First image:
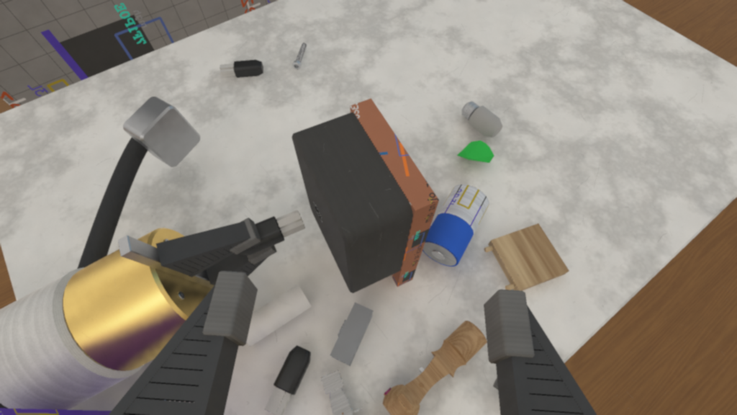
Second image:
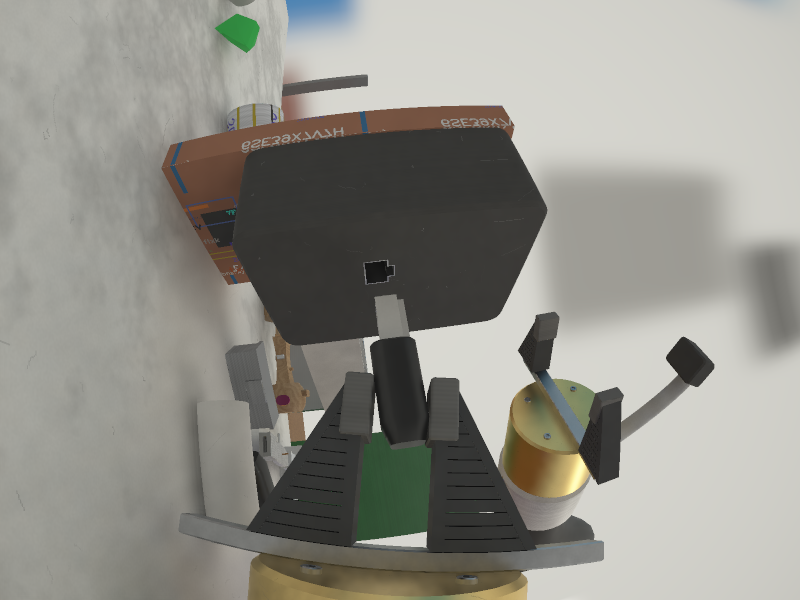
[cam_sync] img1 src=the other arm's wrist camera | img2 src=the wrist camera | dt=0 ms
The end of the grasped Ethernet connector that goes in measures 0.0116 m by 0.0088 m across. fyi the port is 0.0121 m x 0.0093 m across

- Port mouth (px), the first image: x=317, y=212
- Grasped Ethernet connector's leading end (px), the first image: x=301, y=219
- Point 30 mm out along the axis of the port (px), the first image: x=275, y=229
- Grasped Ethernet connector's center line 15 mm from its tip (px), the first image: x=279, y=228
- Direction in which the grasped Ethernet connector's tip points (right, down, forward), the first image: [0.90, -0.38, 0.22]
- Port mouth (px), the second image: x=376, y=272
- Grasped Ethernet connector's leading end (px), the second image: x=385, y=304
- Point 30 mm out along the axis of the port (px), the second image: x=389, y=357
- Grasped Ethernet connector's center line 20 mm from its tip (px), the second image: x=394, y=363
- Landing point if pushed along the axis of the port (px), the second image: x=380, y=273
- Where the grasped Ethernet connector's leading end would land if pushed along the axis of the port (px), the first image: x=318, y=212

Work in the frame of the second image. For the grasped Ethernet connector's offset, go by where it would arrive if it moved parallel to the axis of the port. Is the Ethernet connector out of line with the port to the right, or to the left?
right

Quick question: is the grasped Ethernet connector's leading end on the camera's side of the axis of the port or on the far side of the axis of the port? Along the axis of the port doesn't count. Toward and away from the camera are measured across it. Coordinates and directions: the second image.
Far side

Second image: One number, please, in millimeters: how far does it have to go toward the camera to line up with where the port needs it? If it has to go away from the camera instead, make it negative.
+1.0 mm

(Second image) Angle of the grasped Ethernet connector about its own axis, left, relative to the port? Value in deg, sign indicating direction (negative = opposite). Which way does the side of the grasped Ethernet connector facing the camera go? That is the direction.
0

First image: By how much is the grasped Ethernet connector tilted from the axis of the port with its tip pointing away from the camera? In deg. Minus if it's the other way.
0
